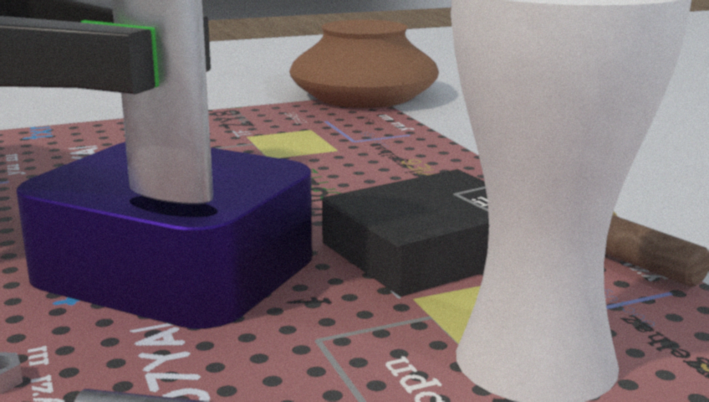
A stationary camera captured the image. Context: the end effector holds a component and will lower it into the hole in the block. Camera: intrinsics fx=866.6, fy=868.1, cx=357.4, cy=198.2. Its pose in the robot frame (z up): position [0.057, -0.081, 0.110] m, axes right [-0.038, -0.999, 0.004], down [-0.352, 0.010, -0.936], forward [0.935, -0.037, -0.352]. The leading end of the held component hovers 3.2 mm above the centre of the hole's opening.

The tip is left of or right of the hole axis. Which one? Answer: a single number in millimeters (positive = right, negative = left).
-0.2
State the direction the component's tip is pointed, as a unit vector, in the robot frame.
[0.00, 0.00, -1.00]
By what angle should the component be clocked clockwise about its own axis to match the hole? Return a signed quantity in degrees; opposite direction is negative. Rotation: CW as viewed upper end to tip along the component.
-1
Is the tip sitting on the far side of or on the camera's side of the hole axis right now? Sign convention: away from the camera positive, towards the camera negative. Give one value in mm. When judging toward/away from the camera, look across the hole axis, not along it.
+0.2
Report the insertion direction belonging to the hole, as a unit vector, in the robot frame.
[0.00, 0.00, -1.00]
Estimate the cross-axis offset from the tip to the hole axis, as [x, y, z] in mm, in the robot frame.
[-0.2, -0.3, 0.0]
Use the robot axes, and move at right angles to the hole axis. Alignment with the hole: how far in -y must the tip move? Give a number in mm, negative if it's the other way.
+0.3
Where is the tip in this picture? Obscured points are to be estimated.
(171, 194)
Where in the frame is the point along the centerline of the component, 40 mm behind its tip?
(159, 41)
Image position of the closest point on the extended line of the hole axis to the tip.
(172, 194)
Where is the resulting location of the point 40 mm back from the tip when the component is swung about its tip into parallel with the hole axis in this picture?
(159, 41)
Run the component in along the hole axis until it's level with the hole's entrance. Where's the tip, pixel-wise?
(171, 205)
